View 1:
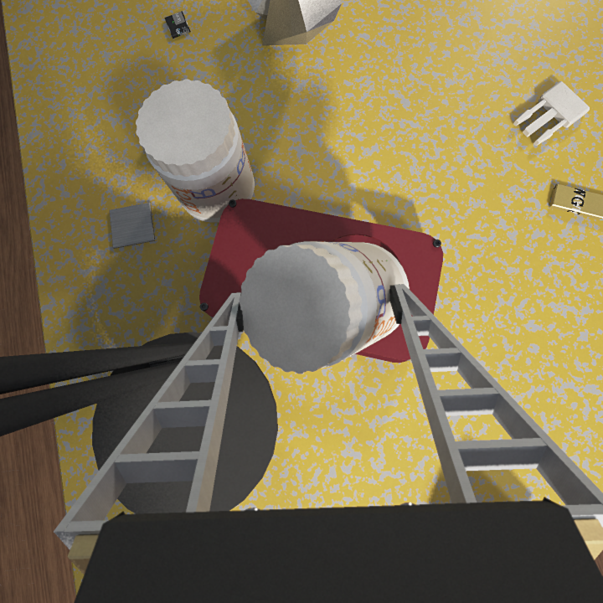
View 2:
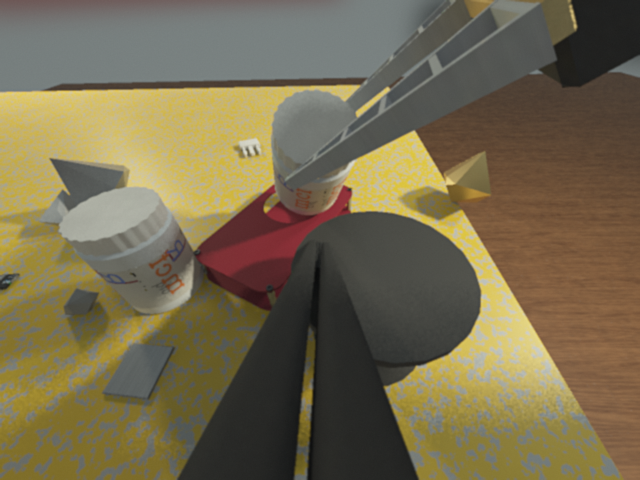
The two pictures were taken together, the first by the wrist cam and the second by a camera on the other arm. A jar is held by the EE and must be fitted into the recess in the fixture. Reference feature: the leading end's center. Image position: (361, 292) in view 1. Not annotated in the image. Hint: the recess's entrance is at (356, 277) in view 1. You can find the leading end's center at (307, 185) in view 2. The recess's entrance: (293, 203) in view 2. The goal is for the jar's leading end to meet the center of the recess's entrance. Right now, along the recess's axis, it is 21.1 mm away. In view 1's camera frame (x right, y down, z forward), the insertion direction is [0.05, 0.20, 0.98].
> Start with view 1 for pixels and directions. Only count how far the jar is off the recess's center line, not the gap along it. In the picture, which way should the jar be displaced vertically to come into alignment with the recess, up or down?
Up
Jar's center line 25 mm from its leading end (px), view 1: (342, 297)
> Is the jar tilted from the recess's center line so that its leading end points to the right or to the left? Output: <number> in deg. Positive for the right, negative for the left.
27
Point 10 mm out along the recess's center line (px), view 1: (358, 273)
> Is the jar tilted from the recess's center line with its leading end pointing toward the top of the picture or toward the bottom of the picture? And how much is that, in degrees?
17 deg up
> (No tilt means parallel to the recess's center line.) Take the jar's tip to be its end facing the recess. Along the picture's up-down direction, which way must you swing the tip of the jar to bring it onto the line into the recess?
Downward
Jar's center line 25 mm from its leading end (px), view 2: (309, 171)
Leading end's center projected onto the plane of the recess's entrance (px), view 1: (358, 300)
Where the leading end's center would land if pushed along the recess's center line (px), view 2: (308, 205)
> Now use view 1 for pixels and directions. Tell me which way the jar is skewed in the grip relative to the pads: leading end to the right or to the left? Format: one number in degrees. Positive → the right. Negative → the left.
28
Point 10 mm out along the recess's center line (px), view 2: (292, 194)
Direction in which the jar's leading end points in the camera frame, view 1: [0.50, -0.13, 0.86]
